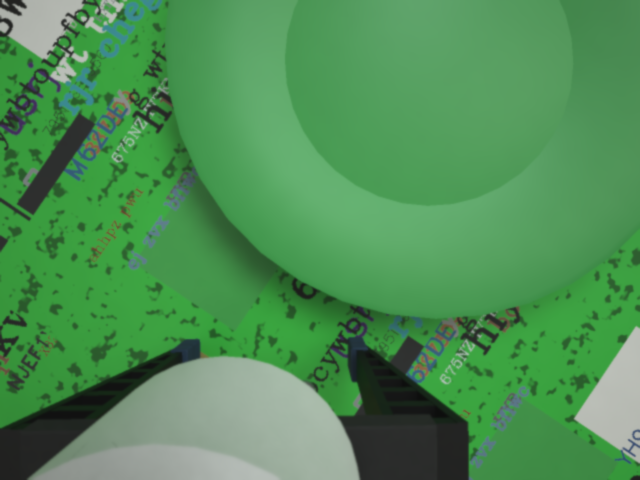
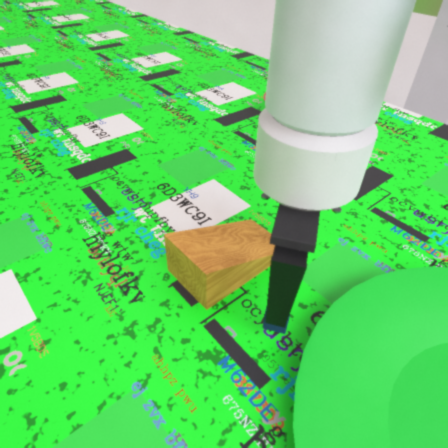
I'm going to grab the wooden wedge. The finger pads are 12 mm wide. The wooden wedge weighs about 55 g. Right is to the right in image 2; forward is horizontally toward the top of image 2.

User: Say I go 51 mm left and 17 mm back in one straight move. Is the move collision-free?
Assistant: No.
